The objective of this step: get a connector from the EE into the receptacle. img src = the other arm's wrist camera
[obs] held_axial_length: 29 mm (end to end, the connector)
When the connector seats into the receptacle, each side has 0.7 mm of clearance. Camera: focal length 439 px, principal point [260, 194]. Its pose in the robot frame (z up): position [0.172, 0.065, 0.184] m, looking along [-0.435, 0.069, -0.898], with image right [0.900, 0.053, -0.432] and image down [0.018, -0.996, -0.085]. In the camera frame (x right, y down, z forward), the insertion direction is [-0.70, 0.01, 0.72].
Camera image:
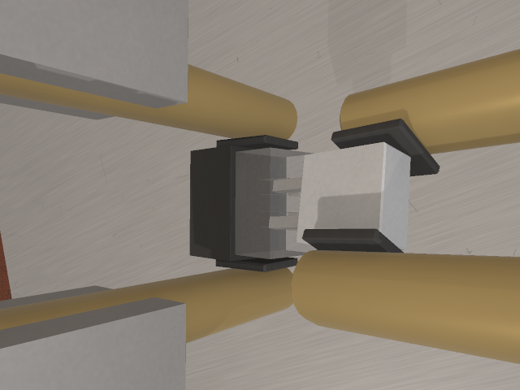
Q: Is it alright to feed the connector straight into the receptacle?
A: No. Tilt the connector's back end 3 degrees toward the bottom of the picture, pivoting on its leading end. Roll it 11 degrees counterclockwise, as seen from its back end. Shift the connector 9 mm to the far side. Then slide it straight in.
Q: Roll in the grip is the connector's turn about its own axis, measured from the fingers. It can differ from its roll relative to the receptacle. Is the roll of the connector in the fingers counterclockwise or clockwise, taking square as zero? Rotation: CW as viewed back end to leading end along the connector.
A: counterclockwise
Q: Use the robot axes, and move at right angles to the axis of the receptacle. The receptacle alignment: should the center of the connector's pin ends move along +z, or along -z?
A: -z
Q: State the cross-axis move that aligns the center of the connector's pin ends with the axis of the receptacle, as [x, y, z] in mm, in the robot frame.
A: [3.1, 1.0, -8.5]
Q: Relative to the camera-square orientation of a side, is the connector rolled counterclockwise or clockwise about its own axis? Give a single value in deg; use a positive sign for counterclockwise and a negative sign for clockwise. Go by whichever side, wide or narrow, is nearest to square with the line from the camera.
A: -14
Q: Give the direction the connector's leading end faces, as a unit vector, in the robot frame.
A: [-0.94, -0.05, -0.35]
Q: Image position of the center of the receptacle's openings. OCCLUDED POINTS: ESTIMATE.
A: [295, 203]
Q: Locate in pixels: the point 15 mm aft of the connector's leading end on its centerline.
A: [331, 201]
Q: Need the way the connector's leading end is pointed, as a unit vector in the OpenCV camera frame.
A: [-0.70, 0.06, 0.72]
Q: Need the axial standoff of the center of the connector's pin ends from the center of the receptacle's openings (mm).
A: 2
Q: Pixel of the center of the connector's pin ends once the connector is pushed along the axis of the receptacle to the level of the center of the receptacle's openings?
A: [267, 204]
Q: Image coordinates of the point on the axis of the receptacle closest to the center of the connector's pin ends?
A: [302, 203]
